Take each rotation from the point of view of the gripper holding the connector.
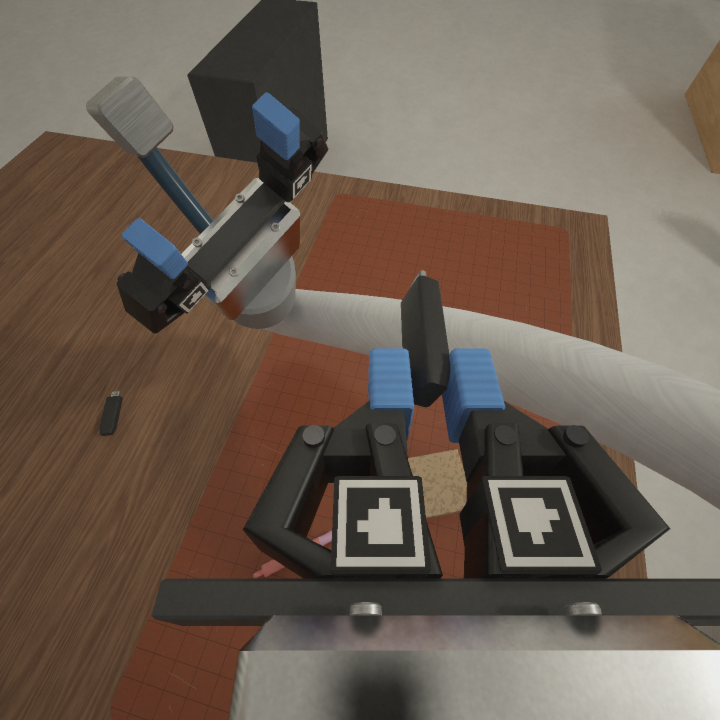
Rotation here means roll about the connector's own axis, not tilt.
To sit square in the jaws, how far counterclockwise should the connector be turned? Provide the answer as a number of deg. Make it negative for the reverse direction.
23
